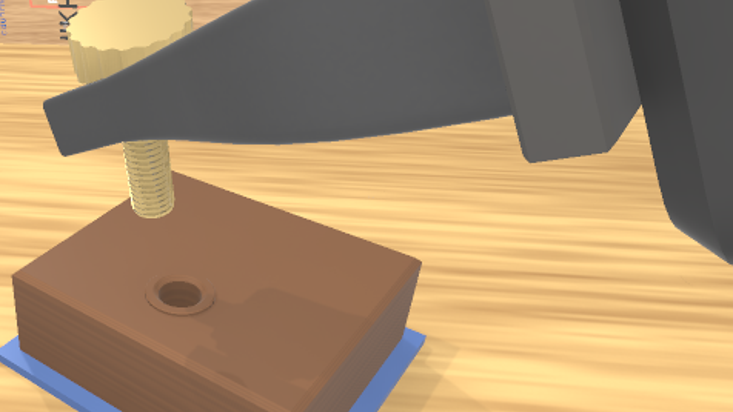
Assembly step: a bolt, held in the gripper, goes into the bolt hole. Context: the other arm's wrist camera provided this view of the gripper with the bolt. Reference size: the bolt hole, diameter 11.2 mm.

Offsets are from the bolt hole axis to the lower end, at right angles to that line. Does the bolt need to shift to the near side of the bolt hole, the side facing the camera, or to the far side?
far
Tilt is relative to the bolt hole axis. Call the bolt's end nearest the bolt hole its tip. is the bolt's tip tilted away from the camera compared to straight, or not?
yes
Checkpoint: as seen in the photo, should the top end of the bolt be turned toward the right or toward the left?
right
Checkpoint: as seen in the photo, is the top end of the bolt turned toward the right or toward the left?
left
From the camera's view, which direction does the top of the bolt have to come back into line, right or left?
Right
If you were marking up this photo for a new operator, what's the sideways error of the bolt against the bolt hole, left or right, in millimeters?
Left, 7.0 mm
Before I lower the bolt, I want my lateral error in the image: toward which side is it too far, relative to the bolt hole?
The left.
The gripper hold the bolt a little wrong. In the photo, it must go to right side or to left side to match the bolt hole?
Right side
